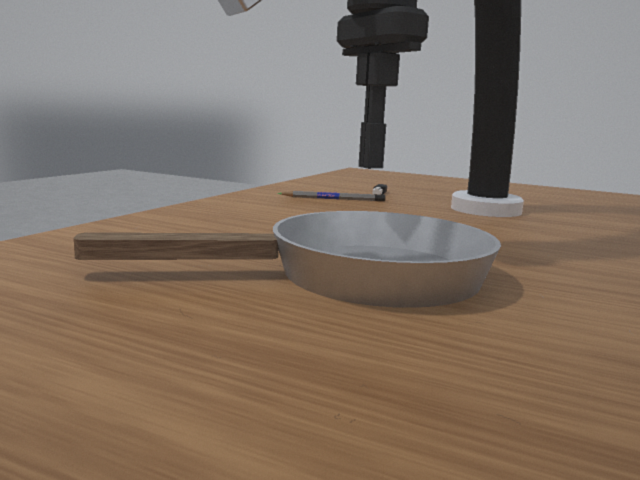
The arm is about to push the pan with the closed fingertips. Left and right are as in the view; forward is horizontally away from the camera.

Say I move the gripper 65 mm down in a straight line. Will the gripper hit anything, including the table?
Yes.
